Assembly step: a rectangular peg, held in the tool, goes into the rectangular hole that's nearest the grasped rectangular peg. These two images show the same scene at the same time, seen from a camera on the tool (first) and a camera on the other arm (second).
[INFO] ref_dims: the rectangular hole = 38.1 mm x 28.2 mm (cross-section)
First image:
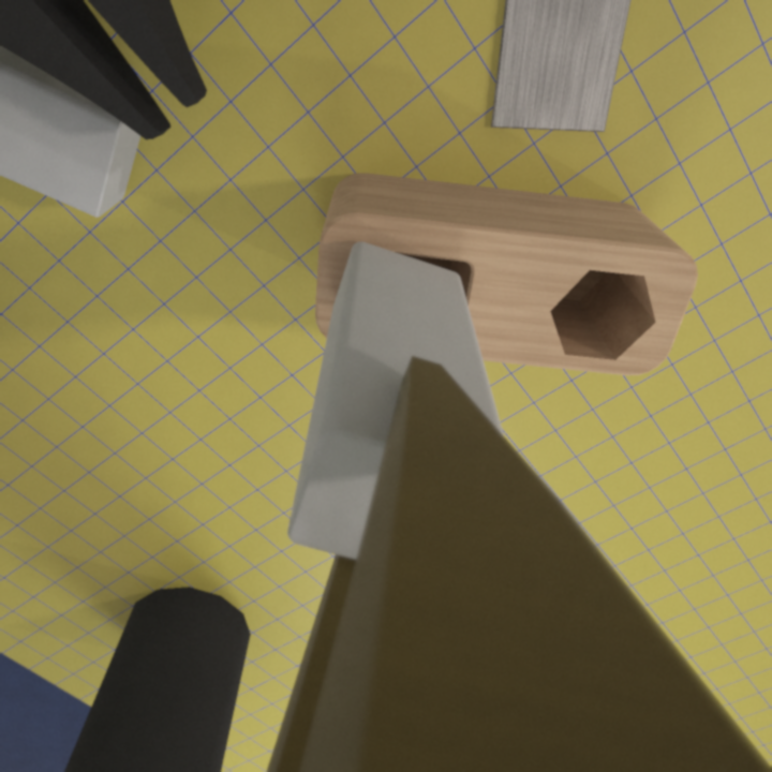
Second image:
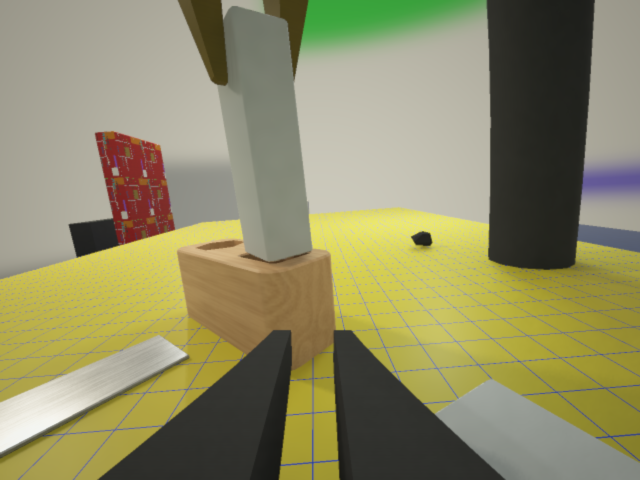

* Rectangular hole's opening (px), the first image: [411, 296]
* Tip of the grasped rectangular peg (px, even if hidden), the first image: [395, 294]
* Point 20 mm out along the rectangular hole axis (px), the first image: [412, 321]
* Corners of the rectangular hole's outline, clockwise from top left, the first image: [359, 250], [473, 263], [459, 338], [352, 327]
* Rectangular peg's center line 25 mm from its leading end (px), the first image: [396, 324]
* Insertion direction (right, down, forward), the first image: [0.01, -0.52, 0.85]
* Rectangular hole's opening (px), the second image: [274, 253]
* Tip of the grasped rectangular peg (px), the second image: [277, 251]
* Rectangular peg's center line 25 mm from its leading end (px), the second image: [271, 209]
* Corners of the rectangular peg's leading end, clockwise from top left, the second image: [245, 251], [283, 242], [313, 250], [270, 262]
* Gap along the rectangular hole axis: 0.23 cm
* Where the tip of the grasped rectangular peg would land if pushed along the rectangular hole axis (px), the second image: [278, 255]
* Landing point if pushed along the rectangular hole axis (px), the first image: [395, 291]
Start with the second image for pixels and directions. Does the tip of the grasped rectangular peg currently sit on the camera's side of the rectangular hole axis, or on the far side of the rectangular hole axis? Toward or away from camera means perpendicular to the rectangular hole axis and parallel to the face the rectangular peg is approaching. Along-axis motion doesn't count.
Camera's side
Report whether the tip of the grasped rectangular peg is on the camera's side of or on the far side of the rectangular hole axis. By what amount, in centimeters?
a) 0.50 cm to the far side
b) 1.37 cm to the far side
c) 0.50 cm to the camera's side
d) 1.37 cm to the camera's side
c
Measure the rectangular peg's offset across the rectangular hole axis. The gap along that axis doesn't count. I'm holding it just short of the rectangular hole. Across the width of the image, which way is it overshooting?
To the right.
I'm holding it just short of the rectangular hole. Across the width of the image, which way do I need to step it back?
To the left.
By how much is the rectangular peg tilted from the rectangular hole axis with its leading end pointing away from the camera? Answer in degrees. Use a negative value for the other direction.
+1.5
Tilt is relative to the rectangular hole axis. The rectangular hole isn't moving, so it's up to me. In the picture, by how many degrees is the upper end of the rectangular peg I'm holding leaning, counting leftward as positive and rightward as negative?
1.8°
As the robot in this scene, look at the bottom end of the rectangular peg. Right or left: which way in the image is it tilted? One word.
right
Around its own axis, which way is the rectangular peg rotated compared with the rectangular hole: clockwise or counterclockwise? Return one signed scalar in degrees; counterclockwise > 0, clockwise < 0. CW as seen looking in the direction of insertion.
-12.3
